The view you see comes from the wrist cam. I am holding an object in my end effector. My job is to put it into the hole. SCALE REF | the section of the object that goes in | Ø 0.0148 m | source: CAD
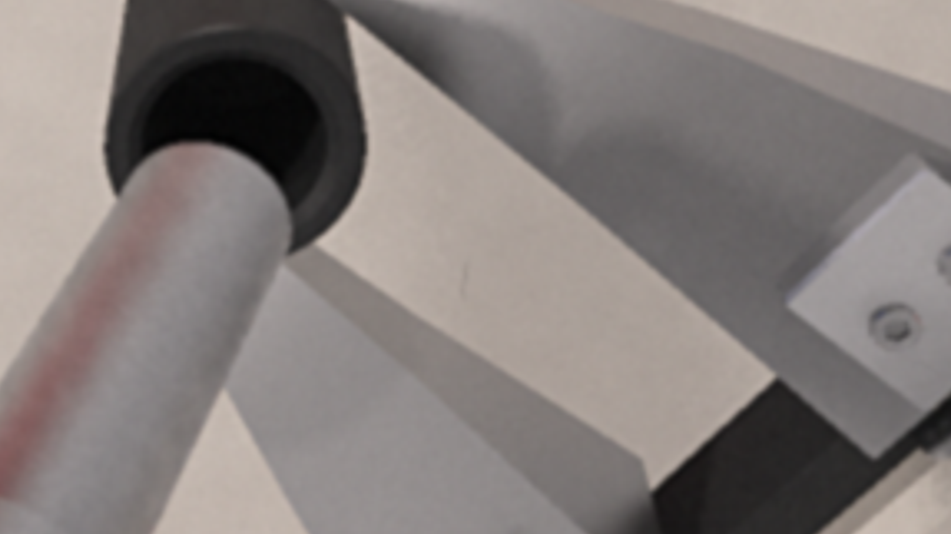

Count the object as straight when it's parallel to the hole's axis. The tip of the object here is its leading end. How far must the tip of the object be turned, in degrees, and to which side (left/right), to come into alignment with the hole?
14 degrees, left

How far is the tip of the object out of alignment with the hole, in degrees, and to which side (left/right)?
14 degrees, right

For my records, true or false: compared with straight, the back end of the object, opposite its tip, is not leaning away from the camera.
False

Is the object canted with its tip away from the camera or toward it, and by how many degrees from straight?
Tip toward the camera, 6°

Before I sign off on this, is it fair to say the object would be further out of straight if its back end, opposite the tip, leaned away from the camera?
Yes

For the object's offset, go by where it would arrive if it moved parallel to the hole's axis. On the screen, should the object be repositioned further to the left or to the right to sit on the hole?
It should be repositioned further to the right.

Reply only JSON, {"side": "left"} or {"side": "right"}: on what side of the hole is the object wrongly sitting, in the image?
{"side": "left"}

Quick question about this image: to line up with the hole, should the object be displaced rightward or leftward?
It should be displaced rightward.
